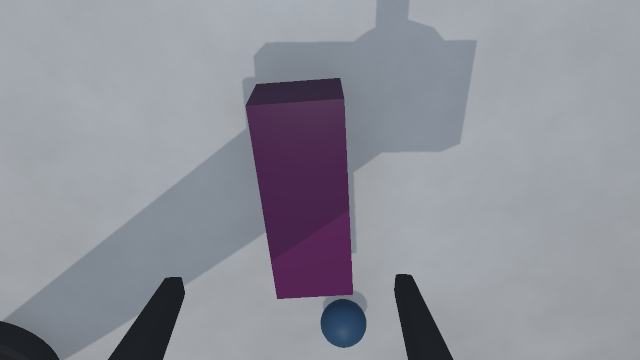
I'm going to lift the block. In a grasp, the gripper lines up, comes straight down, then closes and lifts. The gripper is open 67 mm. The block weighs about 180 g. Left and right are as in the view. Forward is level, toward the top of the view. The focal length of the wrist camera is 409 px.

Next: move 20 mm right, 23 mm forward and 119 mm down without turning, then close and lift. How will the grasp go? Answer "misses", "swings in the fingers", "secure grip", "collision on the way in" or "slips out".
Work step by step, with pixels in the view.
Open fingertips: [275, 101] and [397, 100]
Their height above the table: 1 mm
Way in: a finger hits the block at [267, 118].
Answer: collision on the way in
